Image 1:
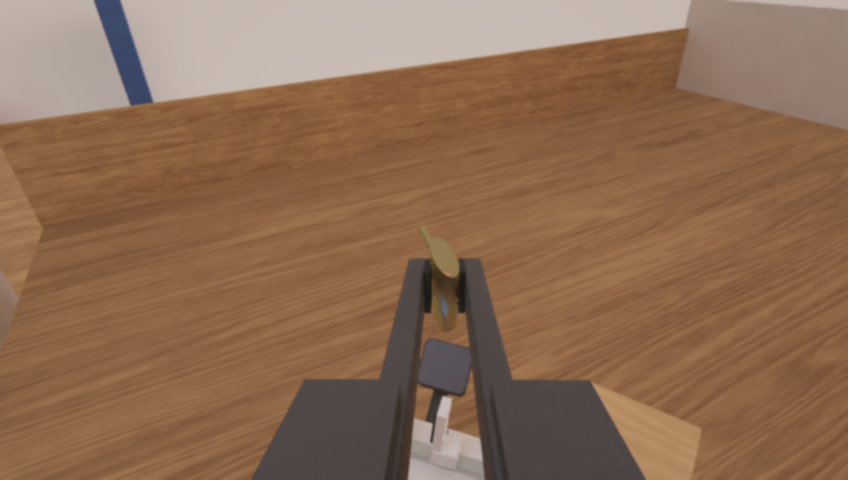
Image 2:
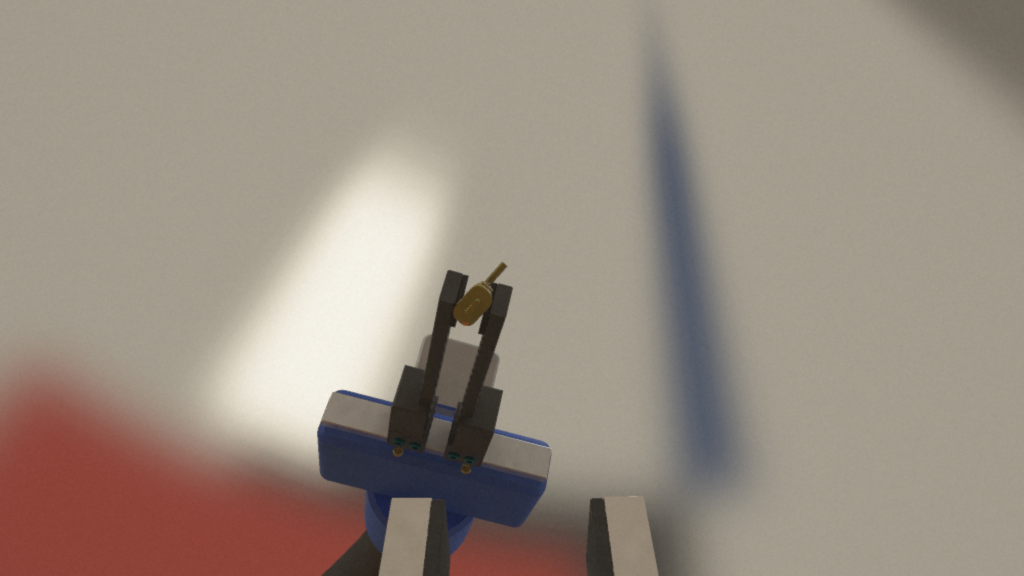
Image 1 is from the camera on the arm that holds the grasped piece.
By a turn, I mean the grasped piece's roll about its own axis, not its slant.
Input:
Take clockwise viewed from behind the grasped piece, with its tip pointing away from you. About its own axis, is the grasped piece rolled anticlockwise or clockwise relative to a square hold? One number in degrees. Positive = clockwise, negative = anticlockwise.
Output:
-27

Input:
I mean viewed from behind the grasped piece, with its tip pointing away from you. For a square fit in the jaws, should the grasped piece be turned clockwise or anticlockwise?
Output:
clockwise

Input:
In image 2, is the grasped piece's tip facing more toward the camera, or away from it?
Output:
toward
